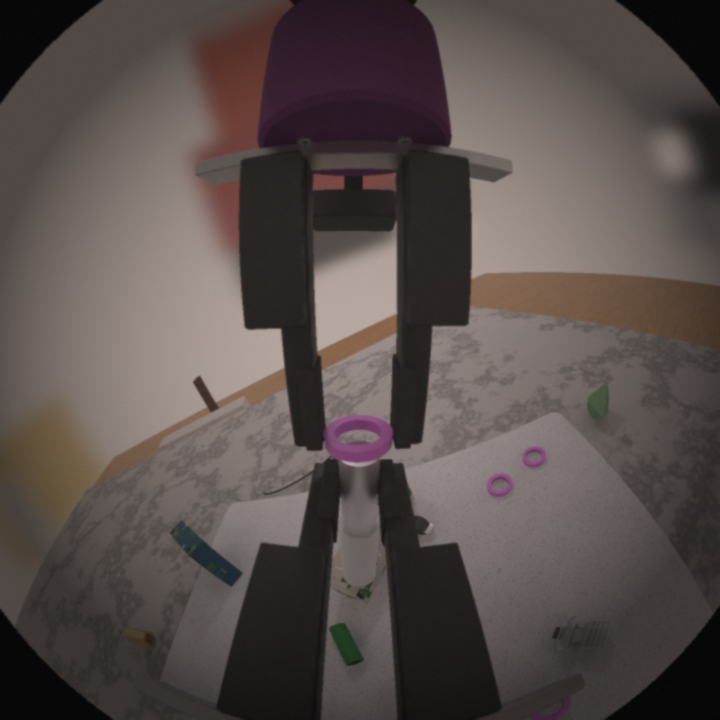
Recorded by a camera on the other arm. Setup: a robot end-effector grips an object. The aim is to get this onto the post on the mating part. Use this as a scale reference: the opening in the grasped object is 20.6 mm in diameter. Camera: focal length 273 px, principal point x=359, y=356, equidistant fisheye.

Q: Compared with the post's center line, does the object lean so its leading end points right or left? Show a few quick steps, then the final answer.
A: Leading end at x=358, y=442
10 mm back along its center line: x=357, y=423
If it were straight, that would be at x=358, y=423
The difference has a component of 0.7 px left
At about 2.33 px/mm, that's 0.7 / 2.33 = 0.3 mm
Its back end leans asin(0.3 / 10) = 2° that way, so its leading end points right
Answer: right
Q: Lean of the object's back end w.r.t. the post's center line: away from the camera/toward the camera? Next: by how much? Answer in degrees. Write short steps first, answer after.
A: If it were straight, the object would be seen about 54° from end-on
It's seen about 55° from end-on
Its back end leans 55 - 54 = 1° away from the camera, so its leading end points toward the camera
Answer: 1° away
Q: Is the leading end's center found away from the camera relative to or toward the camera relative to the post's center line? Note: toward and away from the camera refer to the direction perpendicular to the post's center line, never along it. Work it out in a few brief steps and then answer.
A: Leading end at x=358, y=442, post at x=359, y=452
Gap along the axis ≈ 3.4 mm
Pushed straight on, it lands at x=358, y=448
Its miss has a component of 4.8 px away from the camera
Scale that way ≈ 1.35 px/mm
Offset = 4.8 / 1.35 = 3.6 mm
Answer: away
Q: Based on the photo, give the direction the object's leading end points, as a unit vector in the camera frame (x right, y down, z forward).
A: [0.03, 0.96, 0.29]
